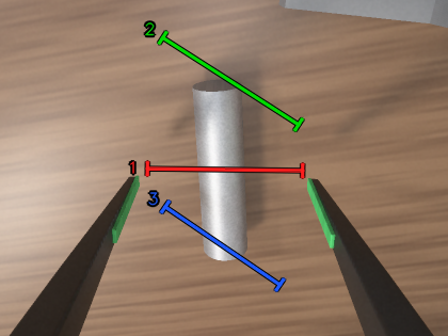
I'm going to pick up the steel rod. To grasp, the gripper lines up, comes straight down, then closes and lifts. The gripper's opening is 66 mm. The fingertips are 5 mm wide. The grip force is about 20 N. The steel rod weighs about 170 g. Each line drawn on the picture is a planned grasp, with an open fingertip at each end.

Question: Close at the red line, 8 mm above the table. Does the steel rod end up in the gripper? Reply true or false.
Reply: true
